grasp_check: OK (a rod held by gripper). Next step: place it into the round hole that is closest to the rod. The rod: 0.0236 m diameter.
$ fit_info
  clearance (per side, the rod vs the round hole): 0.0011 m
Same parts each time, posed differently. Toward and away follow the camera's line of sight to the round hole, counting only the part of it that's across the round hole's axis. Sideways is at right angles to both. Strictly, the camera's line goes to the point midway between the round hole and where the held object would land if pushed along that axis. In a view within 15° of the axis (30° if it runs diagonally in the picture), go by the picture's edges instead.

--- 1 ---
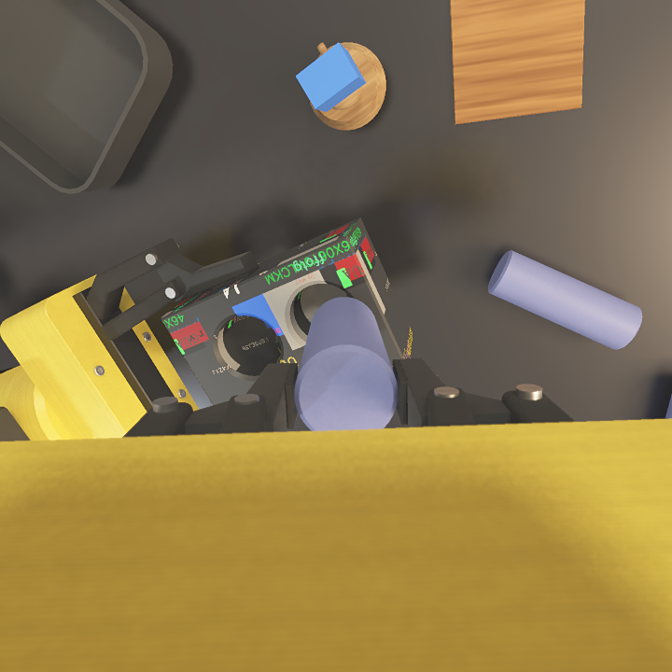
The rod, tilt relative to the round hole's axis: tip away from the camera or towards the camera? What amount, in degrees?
13° away

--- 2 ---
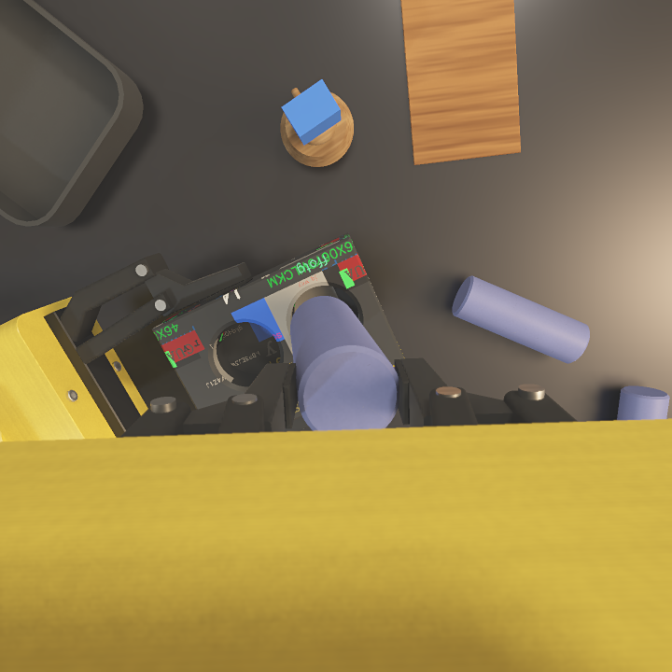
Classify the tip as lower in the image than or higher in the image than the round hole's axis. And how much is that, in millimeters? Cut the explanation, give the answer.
0.5 mm lower
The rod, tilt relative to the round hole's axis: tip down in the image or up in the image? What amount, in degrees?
0°

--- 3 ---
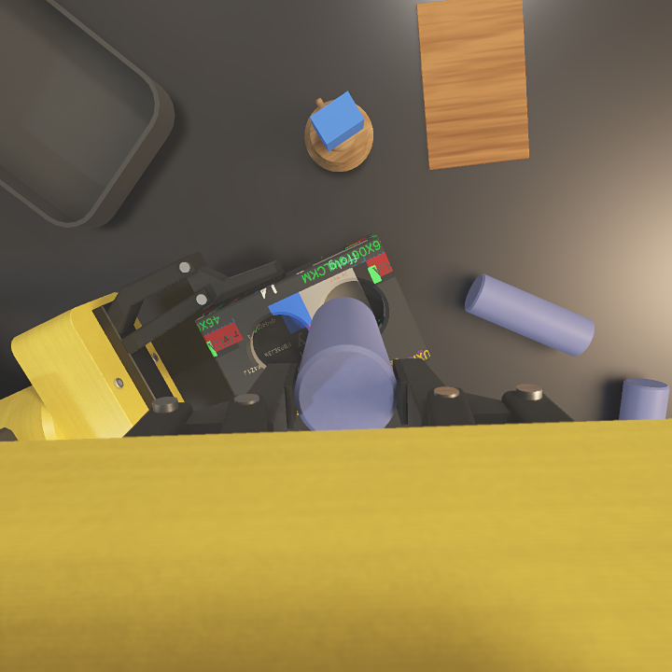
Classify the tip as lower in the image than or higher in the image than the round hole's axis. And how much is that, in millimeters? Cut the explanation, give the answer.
0.4 mm lower
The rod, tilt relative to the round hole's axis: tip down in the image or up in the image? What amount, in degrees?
0°

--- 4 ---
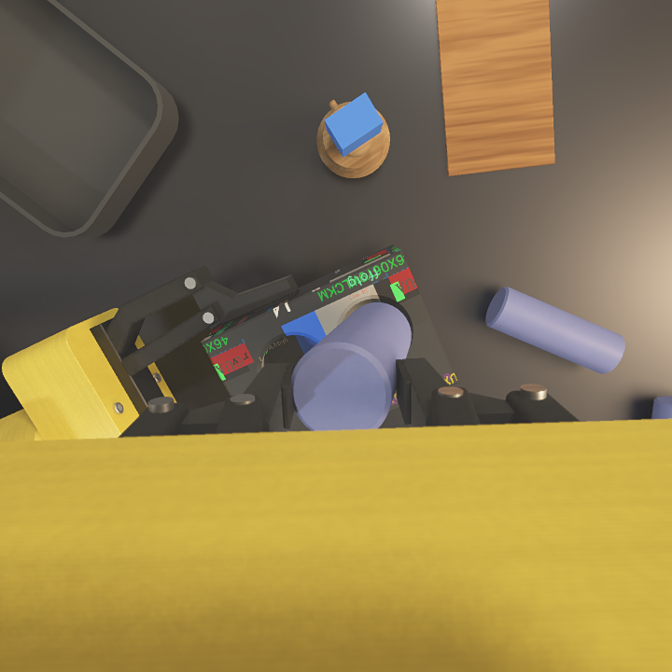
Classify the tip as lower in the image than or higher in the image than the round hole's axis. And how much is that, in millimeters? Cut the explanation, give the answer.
1.9 mm higher
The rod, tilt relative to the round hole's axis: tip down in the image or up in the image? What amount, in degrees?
2° down
